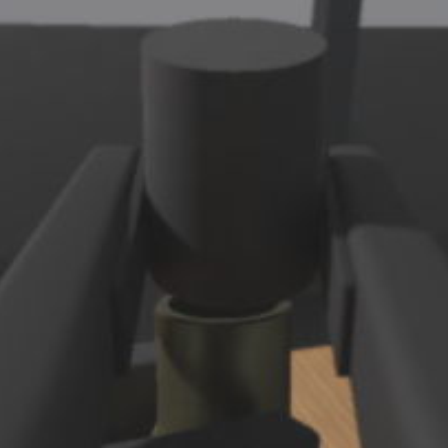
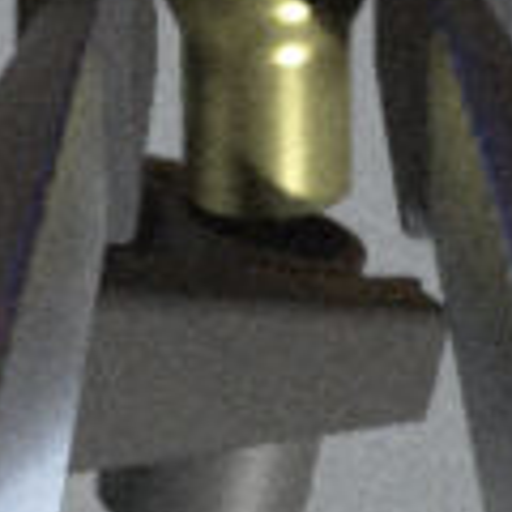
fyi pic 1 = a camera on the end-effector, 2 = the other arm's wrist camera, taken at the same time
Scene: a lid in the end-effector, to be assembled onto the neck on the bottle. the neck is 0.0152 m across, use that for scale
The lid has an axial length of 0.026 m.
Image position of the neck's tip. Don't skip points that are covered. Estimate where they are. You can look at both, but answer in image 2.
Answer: [267, 185]

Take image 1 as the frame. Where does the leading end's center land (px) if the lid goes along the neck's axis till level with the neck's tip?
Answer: [233, 301]

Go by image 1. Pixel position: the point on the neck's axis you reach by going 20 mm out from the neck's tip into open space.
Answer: [220, 127]

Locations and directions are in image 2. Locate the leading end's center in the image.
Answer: [266, 223]

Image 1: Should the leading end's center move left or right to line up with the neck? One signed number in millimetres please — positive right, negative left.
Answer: -1.2

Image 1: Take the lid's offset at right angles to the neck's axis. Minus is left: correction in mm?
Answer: -1.2 mm

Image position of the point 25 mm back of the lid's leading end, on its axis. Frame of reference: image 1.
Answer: [234, 54]

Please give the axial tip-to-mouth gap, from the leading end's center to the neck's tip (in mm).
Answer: 4.1 mm

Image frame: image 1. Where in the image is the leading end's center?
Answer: [233, 266]

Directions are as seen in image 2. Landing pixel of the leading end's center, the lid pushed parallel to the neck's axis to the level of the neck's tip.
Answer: [265, 179]

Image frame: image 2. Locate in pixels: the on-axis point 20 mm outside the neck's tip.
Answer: [269, 395]

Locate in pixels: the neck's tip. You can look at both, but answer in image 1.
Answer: [223, 302]

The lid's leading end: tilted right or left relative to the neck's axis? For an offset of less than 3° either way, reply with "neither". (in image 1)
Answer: neither

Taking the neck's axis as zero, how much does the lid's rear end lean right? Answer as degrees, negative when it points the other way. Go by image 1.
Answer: 1

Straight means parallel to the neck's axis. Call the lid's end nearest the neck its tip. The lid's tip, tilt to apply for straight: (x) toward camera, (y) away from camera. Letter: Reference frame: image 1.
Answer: x

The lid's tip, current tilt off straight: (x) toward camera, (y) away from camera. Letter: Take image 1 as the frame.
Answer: y

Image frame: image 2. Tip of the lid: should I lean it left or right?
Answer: Left.

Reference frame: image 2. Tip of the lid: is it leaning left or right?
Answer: Right.
